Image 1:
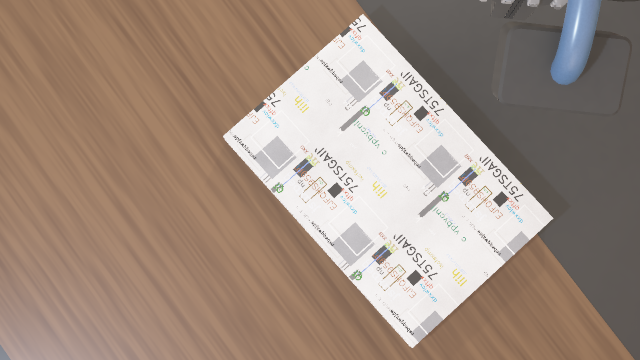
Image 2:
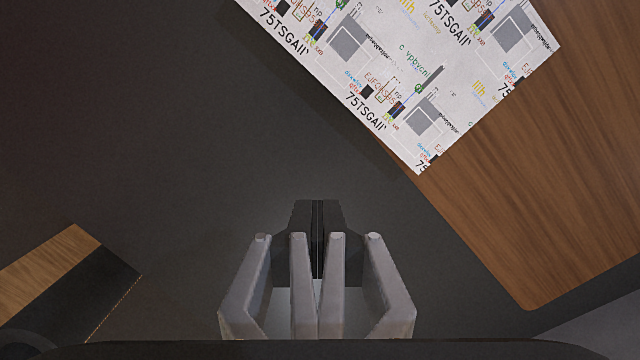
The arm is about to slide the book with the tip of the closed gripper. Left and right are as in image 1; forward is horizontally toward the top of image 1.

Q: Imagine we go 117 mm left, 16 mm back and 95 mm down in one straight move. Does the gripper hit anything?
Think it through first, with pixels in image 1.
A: Path of the gripper's tip: [509, 3] to [327, 64]
Height above the table: 126 mm to 30 mm
Nothing is in the way.
Answer: No
